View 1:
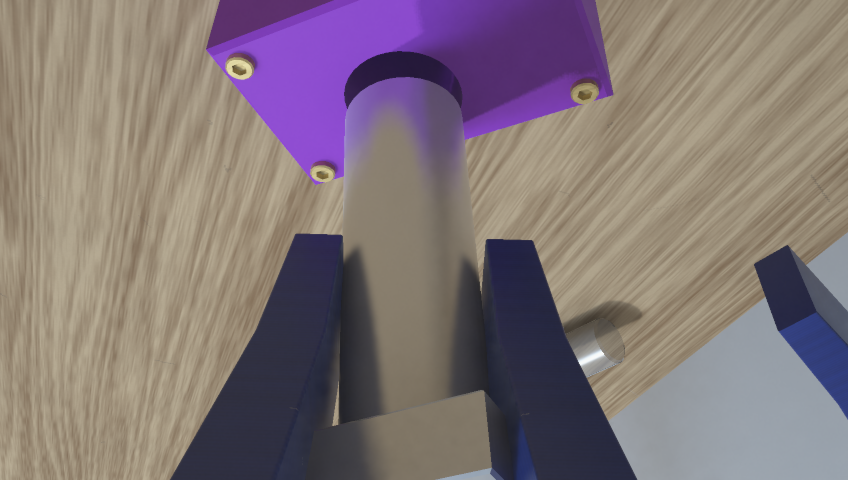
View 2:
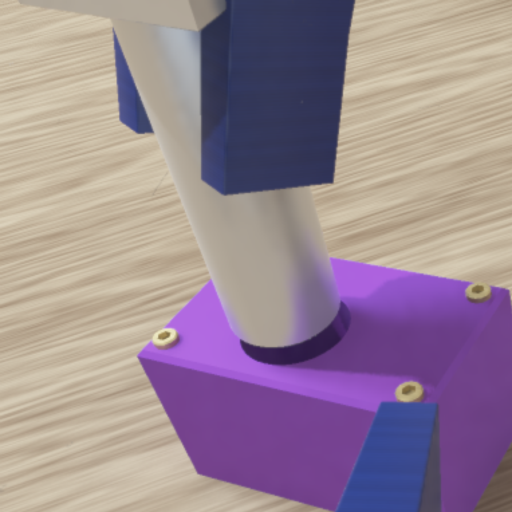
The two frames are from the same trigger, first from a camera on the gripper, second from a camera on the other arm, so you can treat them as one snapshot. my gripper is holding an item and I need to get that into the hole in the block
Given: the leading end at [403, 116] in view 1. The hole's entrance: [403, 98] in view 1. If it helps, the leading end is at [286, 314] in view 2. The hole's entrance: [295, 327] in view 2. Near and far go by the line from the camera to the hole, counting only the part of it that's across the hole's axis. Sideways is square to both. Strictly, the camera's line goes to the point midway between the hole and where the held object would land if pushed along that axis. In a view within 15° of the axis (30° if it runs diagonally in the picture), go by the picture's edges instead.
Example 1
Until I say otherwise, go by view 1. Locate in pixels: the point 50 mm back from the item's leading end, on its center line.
[411, 303]

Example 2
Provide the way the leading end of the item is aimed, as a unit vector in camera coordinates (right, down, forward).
[-0.04, -0.79, 0.62]

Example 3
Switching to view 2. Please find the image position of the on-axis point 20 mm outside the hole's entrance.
[271, 259]

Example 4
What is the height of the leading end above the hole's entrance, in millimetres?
4.7 mm

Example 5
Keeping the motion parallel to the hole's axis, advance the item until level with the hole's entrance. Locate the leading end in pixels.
[292, 329]

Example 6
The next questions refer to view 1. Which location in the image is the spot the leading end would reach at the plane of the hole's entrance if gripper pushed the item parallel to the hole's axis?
[404, 102]

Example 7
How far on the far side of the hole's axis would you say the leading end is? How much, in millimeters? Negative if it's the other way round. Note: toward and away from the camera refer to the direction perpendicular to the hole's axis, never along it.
1.0

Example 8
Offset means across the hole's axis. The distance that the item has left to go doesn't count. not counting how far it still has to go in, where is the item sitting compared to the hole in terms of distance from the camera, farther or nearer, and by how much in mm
farther, 1.0 mm

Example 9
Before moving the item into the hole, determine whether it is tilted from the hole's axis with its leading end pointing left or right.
Left

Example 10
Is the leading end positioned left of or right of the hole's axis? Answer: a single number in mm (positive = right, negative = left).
0.3

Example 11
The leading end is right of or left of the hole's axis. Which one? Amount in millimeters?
Right, 0.3 mm
